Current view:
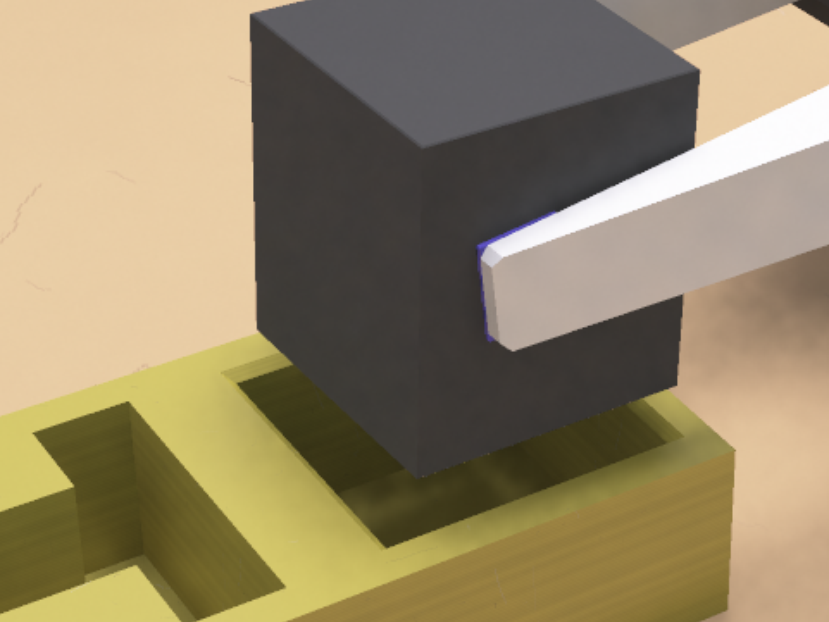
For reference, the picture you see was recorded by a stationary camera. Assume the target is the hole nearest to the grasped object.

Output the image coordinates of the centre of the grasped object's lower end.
(465, 358)
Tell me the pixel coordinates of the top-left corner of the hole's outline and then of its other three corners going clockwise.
(235, 374), (504, 285), (668, 434), (386, 539)
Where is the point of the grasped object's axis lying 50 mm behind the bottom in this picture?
(472, 95)
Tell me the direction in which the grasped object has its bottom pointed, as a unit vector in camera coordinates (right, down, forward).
[-0.07, 0.85, 0.52]
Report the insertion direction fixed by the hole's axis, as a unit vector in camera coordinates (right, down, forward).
[-0.03, 0.83, 0.55]
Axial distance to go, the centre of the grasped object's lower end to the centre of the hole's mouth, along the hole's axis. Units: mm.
8.3 mm
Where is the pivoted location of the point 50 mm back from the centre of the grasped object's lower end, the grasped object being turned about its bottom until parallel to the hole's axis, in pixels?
(460, 99)
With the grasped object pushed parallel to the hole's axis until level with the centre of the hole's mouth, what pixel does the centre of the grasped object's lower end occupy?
(466, 398)
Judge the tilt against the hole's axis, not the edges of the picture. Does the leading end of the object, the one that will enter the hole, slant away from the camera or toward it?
toward
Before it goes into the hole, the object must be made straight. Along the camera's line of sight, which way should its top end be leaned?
Toward the camera
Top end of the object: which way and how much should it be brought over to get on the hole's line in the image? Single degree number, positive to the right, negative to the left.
-2°
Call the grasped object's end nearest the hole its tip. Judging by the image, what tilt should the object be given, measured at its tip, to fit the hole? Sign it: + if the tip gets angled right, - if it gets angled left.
2°
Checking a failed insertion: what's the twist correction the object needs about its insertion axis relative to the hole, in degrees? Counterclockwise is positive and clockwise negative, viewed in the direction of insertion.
-3°
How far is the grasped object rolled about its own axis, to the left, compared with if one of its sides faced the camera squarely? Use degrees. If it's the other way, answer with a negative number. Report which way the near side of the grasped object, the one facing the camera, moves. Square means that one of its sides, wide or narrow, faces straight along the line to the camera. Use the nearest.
-34
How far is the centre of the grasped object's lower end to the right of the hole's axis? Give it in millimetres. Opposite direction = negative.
2.8
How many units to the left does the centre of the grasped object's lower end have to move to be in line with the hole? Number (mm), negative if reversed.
2.8
